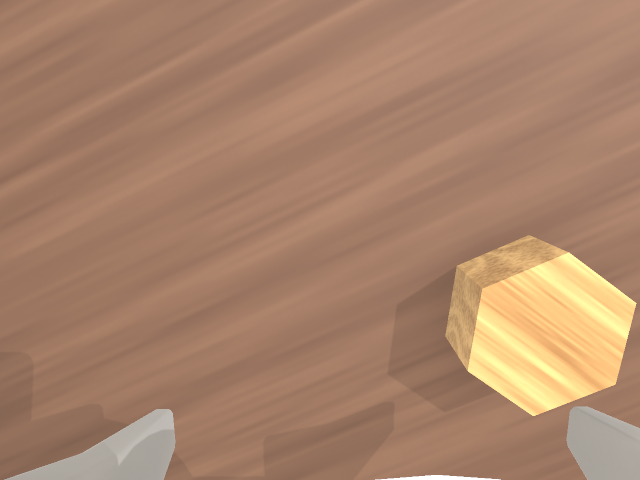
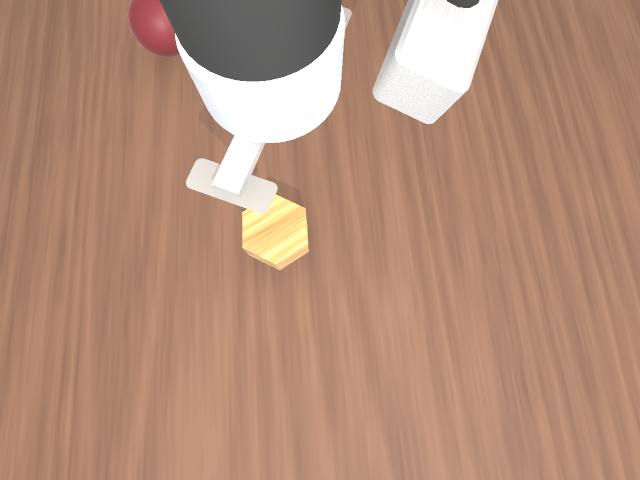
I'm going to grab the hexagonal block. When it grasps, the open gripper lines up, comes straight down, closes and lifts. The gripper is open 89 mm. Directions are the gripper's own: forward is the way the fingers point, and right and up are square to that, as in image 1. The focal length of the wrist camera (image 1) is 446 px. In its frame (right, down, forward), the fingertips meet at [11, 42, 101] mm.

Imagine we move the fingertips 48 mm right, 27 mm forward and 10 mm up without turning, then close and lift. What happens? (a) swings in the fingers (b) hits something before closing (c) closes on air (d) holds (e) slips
d

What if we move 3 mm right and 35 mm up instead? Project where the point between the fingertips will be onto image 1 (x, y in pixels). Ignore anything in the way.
[387, 279]

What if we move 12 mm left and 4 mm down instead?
[318, 444]

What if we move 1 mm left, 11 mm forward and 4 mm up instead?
[361, 383]

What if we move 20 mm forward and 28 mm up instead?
[363, 279]

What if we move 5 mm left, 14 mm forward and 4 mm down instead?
[344, 405]
